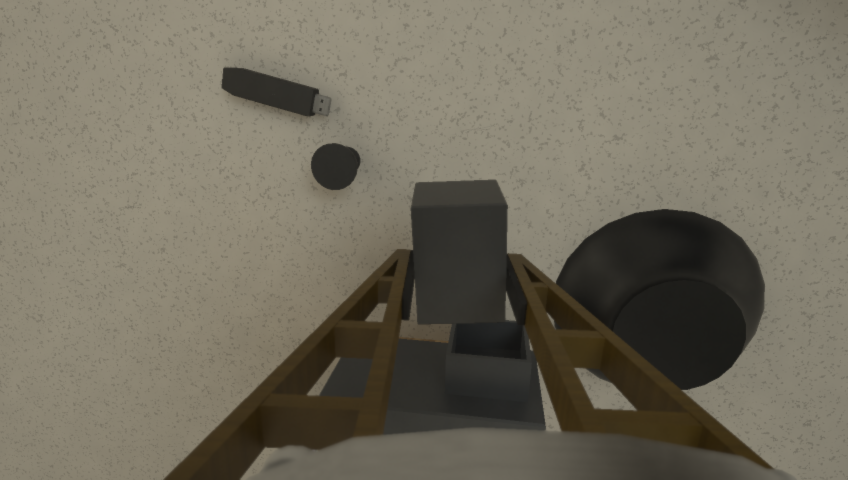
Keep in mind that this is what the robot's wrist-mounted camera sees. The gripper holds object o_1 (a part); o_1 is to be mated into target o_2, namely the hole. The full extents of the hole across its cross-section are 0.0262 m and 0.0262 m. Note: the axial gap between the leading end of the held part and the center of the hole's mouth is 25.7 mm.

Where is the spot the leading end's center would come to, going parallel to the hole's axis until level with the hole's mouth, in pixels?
[456, 374]
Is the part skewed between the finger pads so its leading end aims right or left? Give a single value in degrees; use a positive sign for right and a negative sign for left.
4
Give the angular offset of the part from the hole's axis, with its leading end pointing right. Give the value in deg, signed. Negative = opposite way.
3
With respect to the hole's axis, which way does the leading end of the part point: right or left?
right
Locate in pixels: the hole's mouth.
[489, 337]
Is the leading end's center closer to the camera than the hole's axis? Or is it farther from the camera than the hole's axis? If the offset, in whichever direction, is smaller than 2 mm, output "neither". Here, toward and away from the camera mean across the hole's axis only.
closer
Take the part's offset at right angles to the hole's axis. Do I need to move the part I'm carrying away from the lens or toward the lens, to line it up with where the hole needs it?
I need to move it away from the lens.
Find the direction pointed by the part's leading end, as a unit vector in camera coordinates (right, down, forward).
[0.05, 0.93, 0.37]
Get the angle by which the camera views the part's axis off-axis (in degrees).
61°
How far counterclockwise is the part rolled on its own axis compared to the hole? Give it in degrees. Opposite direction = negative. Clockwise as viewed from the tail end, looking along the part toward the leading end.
7
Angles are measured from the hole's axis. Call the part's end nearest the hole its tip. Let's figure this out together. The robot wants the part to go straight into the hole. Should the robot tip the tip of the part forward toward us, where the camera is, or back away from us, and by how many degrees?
Forward toward us, 3 degrees.
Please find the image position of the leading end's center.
[459, 302]
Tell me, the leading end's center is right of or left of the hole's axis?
left
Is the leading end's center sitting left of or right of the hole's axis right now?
left
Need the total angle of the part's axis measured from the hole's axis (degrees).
4°
